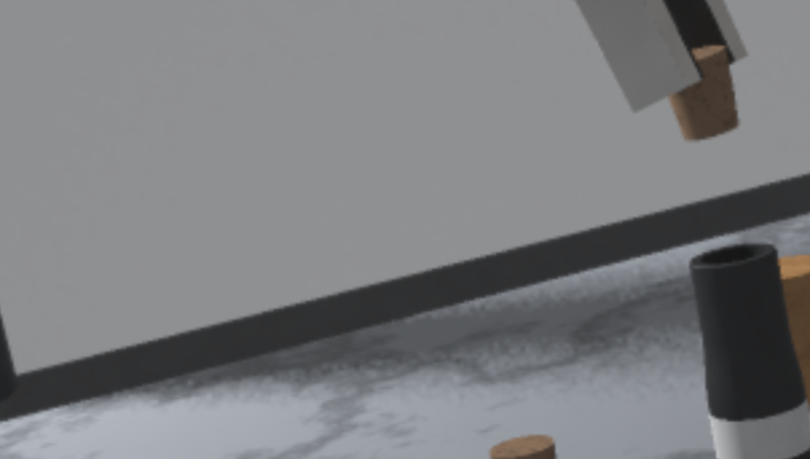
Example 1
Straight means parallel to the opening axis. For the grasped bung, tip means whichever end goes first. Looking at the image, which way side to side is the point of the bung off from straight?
Right
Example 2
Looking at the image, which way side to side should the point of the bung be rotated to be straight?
Left
